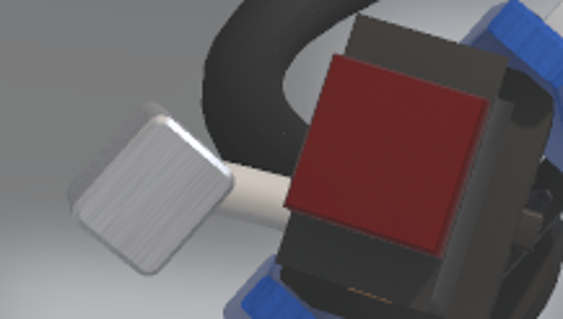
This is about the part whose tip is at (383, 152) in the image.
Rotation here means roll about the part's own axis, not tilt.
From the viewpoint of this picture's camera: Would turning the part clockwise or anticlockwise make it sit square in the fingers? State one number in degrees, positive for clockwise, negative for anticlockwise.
24
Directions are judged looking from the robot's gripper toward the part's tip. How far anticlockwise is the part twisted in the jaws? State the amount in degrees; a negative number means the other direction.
-24
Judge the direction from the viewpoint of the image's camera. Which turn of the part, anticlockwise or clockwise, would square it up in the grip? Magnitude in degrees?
24° clockwise
